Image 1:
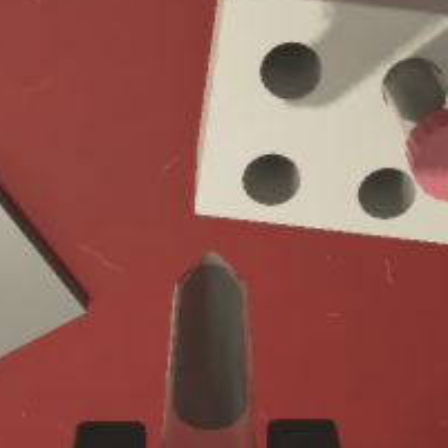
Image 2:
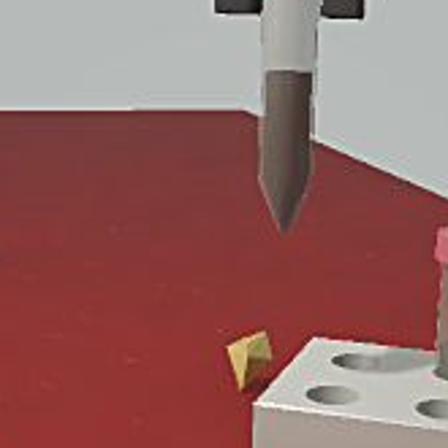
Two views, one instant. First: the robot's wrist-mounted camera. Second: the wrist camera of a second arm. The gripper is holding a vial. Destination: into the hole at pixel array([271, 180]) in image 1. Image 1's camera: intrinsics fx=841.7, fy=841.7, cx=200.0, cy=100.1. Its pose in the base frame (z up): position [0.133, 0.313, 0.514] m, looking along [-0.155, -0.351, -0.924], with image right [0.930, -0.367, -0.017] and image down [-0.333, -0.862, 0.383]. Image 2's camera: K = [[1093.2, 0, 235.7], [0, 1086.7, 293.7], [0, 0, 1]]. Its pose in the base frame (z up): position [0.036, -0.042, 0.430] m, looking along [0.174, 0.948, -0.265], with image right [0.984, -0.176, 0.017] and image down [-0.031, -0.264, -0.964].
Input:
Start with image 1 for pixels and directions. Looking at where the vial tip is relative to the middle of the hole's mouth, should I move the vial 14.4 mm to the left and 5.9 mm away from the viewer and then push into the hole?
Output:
Not yet. That move goes the wrong way. Move the vial 14.4 mm to the right and 5.9 mm away from the viewer. Then slide it straight in.
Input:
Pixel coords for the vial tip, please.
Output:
(210, 258)
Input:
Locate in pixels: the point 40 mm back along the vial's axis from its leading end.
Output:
(209, 401)
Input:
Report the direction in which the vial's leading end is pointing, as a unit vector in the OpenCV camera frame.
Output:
[0.02, -0.38, 0.93]
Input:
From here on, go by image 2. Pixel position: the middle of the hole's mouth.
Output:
(332, 395)
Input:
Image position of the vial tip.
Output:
(284, 229)
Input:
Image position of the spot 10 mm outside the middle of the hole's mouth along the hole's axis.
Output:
(334, 359)
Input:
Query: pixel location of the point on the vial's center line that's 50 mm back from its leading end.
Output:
(289, 30)
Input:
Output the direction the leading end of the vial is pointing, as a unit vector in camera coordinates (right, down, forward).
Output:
[-0.02, 0.97, 0.26]
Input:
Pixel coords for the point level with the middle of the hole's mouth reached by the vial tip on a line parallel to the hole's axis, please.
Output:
(279, 384)
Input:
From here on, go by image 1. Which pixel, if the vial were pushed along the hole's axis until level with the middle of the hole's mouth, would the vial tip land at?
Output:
(211, 162)
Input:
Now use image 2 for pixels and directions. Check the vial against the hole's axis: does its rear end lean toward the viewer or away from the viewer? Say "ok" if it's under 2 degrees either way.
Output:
ok
